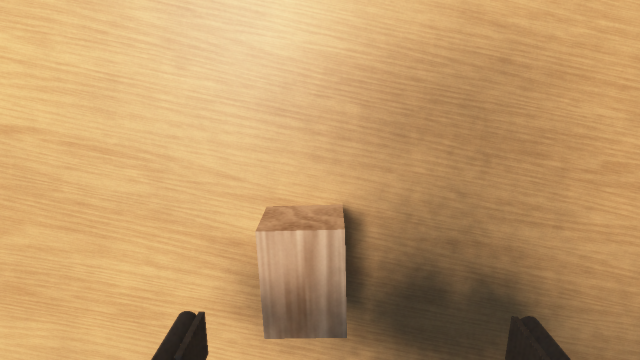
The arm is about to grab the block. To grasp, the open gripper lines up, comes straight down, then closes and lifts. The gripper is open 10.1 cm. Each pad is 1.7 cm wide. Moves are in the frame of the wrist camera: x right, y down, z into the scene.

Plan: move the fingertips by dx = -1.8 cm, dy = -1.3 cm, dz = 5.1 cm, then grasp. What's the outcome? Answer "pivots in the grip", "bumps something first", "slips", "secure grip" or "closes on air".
secure grip

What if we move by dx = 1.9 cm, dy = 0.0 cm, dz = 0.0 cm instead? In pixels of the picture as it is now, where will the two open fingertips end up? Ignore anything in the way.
(263, 332) and (564, 337)
